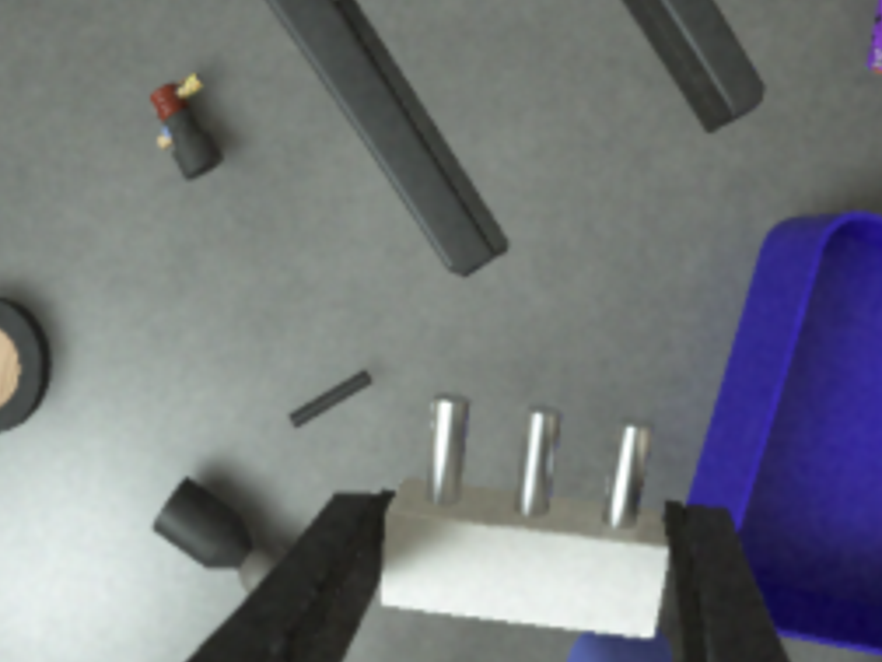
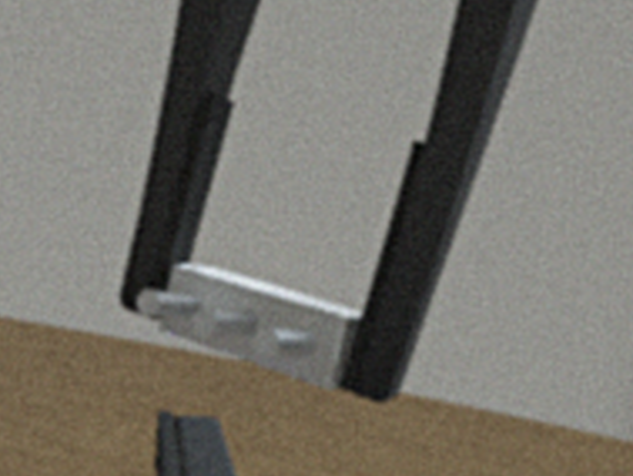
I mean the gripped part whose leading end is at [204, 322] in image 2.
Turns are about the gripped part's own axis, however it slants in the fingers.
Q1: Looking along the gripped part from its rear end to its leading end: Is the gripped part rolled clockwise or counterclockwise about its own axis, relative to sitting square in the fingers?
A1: Clockwise
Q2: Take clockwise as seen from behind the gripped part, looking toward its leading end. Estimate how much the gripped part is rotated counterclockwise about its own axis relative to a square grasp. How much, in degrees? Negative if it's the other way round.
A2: -2
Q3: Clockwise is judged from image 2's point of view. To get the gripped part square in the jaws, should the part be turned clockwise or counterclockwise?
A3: Clockwise
